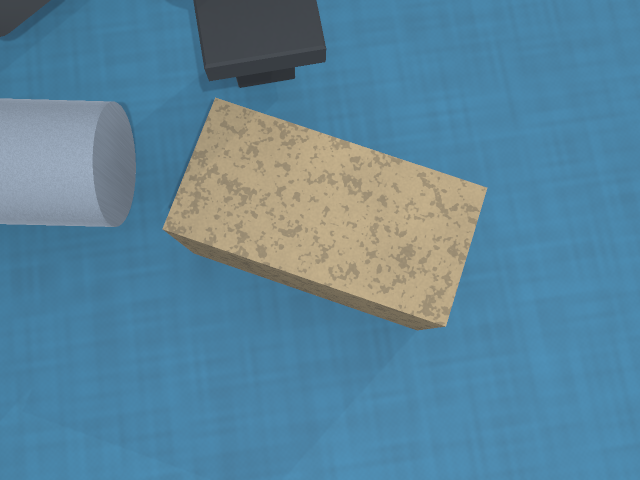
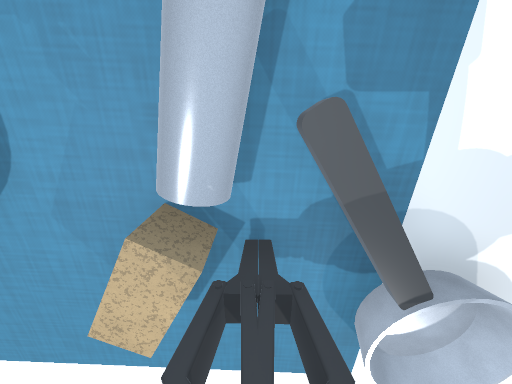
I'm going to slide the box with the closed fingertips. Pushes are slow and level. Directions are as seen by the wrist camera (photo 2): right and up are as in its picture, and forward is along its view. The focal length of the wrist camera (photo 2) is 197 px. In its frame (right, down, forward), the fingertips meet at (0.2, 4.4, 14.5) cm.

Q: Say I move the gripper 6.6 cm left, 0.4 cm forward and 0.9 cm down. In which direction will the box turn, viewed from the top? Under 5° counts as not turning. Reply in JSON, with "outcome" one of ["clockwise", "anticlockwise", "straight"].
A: {"outcome": "anticlockwise"}

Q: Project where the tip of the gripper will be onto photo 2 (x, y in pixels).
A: (170, 261)
